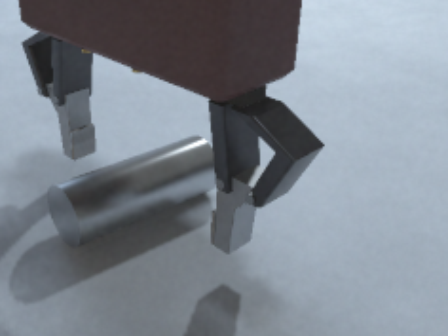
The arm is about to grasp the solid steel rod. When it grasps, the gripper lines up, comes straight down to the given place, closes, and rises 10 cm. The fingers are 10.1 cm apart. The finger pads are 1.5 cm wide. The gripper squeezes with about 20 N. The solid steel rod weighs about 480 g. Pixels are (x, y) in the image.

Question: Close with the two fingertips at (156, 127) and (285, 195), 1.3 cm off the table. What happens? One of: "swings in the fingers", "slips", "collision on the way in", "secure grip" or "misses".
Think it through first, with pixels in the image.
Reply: Way in: clear.
Between the pads: nothing. They close 0.4 cm to the side of it.
Answer: misses
